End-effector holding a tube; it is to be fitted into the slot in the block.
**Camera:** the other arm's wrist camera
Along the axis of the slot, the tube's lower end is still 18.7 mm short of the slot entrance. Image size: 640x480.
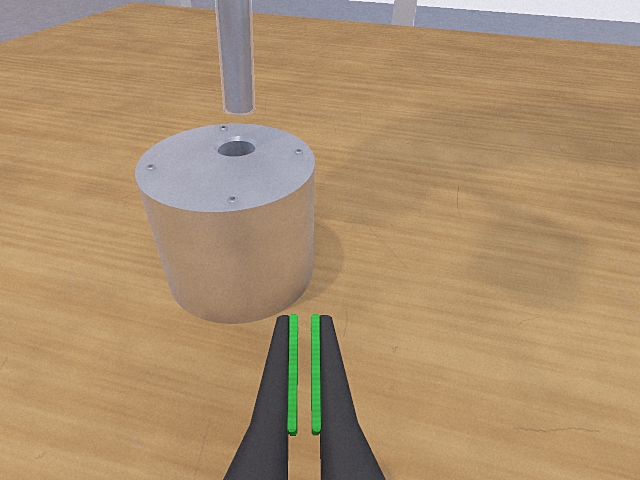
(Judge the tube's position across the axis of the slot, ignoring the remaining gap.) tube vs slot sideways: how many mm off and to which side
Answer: 3.8 mm, right
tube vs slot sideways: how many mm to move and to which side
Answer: 3.8 mm, left
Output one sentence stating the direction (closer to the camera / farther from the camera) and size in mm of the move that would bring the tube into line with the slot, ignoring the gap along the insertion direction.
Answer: Move it 3.3 mm closer to the camera.
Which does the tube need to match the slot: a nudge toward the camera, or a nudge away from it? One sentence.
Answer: It needs a nudge toward the camera.
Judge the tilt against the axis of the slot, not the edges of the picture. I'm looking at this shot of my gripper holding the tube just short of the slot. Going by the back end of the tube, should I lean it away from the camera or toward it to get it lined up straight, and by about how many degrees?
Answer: Toward the camera, 3°
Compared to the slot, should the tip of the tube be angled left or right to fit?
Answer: Right.
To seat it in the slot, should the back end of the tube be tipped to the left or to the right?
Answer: left
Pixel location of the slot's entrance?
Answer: (236, 145)
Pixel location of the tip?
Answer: (239, 110)
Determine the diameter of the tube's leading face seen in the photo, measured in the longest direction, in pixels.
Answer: 29 px
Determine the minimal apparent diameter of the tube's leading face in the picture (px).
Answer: 10 px
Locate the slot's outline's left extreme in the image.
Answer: (217, 147)
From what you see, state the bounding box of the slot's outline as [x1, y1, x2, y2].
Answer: [217, 137, 254, 154]
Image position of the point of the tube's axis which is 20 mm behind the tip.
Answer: (237, 72)
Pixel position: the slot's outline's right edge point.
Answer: (254, 144)
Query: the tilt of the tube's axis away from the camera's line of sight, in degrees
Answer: 71°
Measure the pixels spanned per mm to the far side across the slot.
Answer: 0.8
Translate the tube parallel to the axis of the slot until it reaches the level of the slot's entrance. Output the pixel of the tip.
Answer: (242, 142)
